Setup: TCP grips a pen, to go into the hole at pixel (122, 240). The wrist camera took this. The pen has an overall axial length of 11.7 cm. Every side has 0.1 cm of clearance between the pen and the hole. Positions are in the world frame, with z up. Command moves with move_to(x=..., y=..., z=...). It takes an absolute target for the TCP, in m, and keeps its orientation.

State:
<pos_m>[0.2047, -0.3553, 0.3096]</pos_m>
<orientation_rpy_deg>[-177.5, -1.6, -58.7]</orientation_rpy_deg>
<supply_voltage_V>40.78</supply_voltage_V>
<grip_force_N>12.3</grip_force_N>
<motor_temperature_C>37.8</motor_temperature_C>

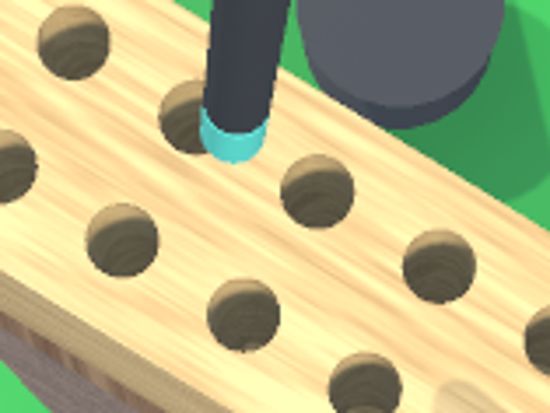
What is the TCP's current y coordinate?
-0.3553 m
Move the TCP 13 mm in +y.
move_to(x=0.2047, y=-0.3423, z=0.3096)
